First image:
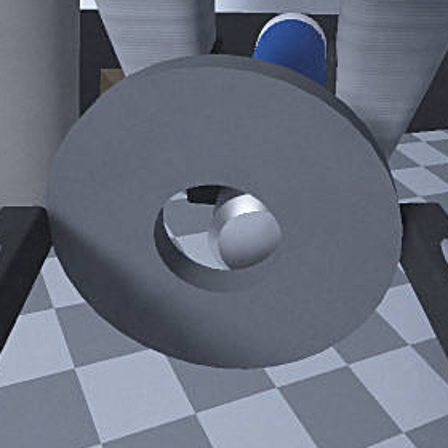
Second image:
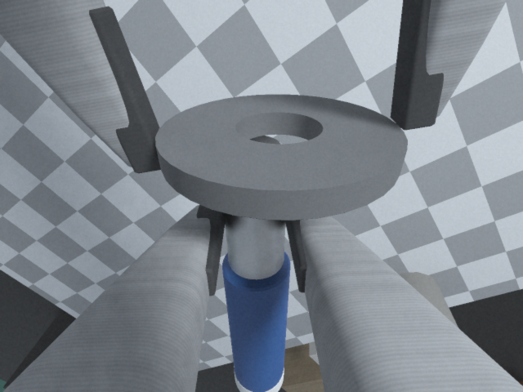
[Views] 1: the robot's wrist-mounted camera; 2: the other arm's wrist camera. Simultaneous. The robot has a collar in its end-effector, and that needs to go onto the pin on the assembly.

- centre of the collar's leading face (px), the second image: (278, 150)
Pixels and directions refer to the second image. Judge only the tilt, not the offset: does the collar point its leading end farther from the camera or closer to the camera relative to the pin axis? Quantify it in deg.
0°
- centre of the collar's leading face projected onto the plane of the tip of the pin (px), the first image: (223, 217)
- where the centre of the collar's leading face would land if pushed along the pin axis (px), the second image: (278, 153)
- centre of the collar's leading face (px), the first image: (223, 220)
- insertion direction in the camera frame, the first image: [0.14, -0.51, 0.85]
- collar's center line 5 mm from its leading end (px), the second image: (278, 129)
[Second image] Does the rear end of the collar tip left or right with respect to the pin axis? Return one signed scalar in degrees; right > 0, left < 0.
0
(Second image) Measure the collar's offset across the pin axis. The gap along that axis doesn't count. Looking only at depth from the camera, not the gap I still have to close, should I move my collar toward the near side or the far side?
Toward the far side.
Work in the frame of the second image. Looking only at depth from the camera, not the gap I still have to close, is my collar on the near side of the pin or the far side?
It's on the near side.
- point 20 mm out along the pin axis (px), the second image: (250, 55)
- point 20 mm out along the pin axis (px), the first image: (245, 336)
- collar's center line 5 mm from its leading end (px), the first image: (218, 238)
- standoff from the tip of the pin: 0.9 mm
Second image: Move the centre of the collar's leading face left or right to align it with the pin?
left
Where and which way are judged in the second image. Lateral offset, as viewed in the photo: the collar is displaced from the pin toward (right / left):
Right
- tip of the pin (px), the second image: (253, 145)
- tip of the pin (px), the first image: (259, 247)
